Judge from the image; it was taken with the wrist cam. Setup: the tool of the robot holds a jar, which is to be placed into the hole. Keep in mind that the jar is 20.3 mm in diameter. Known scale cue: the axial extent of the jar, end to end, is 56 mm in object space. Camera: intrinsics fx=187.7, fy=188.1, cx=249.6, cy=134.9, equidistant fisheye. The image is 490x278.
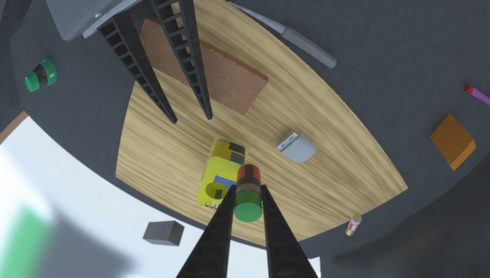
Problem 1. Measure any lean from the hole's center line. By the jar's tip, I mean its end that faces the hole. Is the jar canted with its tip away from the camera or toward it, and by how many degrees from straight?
Tip away from the camera, 3°
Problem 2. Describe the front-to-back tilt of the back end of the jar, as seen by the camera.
Leaning toward the camera
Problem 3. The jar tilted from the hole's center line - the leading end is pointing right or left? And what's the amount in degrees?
Right, 1°
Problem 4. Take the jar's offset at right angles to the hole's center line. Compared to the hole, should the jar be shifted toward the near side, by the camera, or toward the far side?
Toward the far side, 33.3 mm.
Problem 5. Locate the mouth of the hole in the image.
(216, 191)
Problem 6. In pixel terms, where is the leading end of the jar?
(248, 170)
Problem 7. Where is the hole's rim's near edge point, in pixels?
(217, 182)
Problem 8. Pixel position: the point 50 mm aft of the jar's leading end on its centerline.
(248, 207)
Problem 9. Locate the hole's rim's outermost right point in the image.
(227, 192)
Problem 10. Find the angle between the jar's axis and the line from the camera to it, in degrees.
32°
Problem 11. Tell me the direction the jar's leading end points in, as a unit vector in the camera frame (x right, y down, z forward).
[0.00, -0.36, 0.93]
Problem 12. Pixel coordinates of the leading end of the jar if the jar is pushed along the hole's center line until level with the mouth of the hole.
(248, 168)
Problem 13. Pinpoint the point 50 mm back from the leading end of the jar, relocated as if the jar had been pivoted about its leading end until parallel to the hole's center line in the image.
(248, 210)
